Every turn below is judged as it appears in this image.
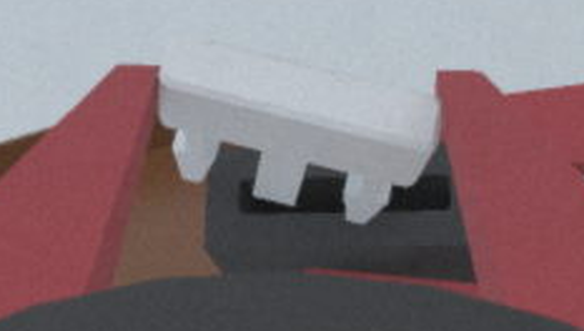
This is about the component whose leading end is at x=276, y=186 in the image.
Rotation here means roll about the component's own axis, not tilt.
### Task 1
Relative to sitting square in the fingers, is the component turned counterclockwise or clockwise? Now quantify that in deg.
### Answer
clockwise, 12°
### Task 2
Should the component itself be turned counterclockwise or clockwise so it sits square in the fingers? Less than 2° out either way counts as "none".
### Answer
counterclockwise
